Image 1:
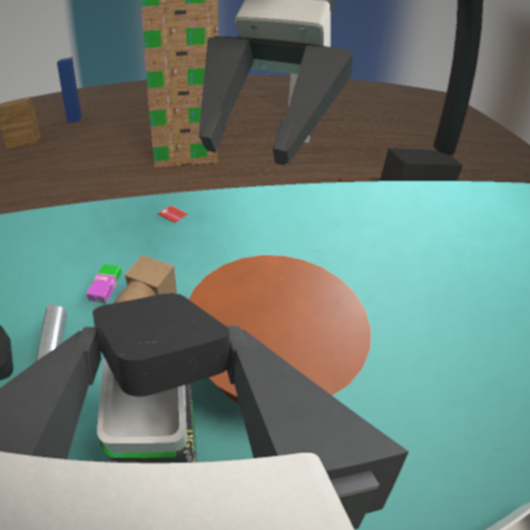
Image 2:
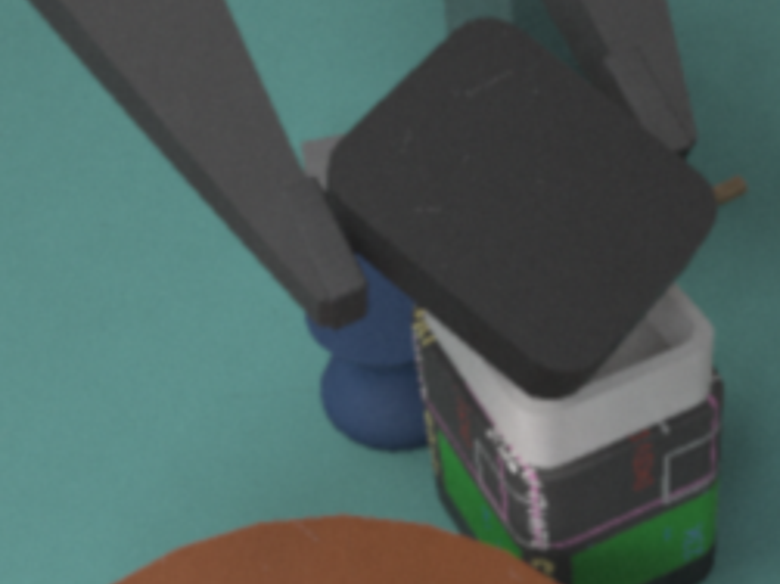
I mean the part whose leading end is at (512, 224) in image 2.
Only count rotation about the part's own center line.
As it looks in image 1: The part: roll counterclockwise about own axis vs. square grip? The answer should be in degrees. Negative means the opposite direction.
23
